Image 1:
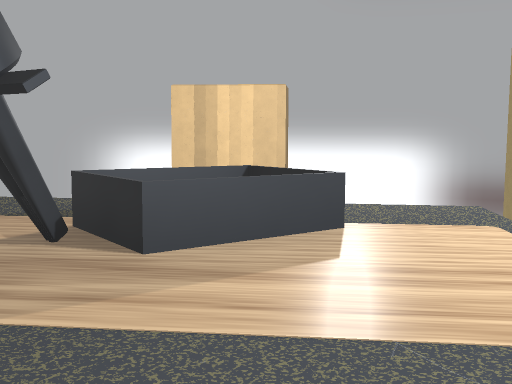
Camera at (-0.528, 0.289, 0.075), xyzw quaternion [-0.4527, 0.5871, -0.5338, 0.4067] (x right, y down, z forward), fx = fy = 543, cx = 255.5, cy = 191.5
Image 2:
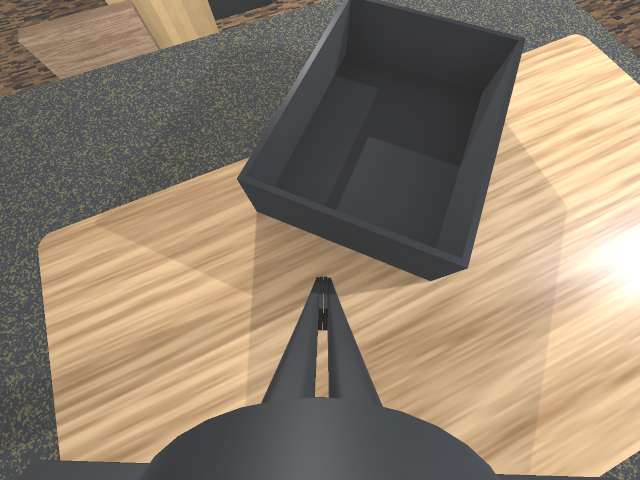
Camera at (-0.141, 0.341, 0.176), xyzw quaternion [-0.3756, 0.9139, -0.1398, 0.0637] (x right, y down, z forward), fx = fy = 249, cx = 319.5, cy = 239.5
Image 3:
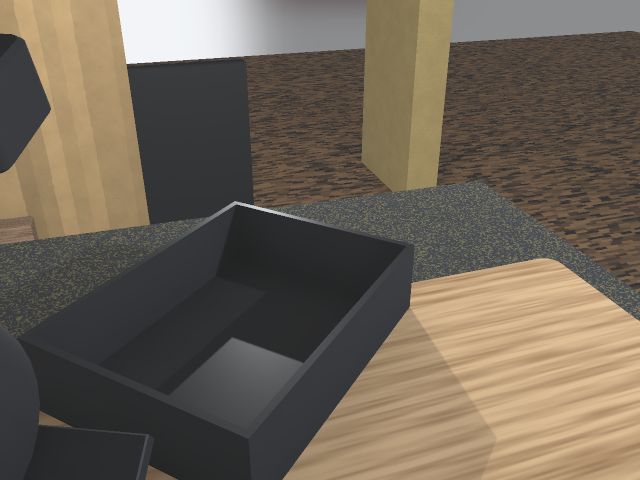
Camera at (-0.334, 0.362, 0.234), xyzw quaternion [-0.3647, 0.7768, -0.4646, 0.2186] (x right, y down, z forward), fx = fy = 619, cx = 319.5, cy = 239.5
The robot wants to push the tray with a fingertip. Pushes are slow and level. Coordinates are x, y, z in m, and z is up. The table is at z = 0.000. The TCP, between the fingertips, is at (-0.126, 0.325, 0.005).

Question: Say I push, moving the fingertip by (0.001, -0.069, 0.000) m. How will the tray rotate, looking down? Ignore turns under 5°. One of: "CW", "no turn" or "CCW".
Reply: CCW

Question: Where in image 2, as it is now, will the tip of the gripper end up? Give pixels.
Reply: (387, 217)
